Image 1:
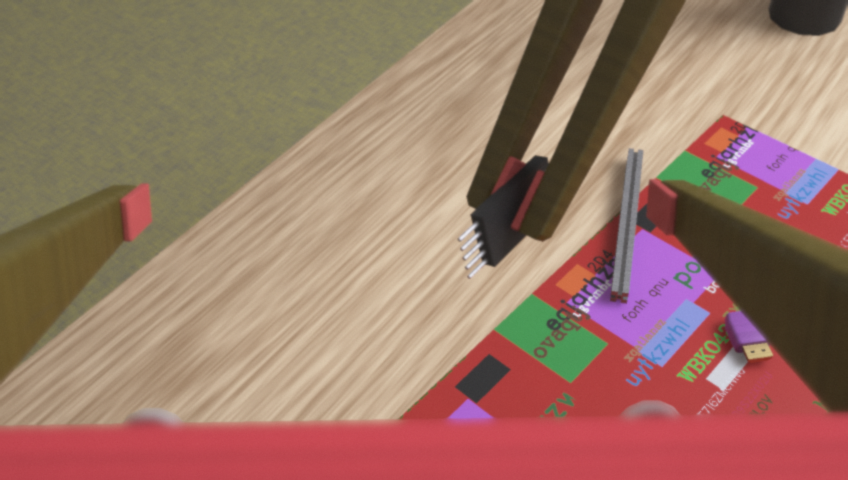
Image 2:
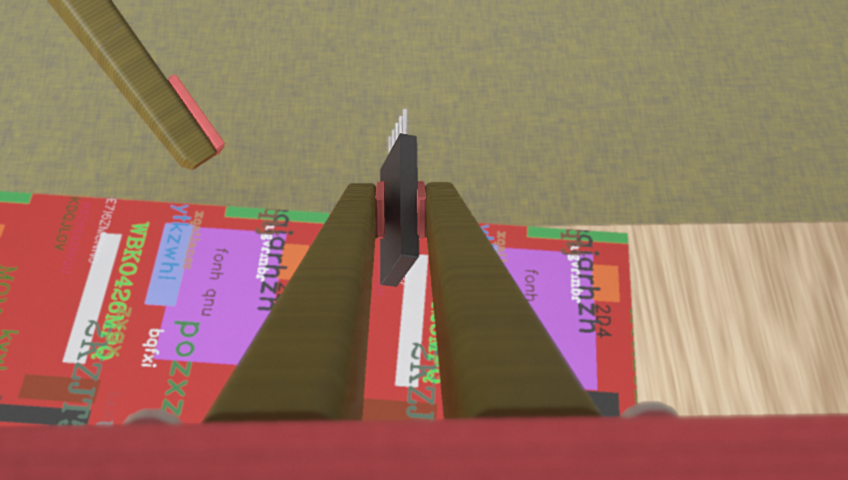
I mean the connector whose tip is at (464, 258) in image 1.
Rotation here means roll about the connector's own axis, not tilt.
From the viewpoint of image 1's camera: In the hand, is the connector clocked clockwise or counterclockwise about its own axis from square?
counterclockwise
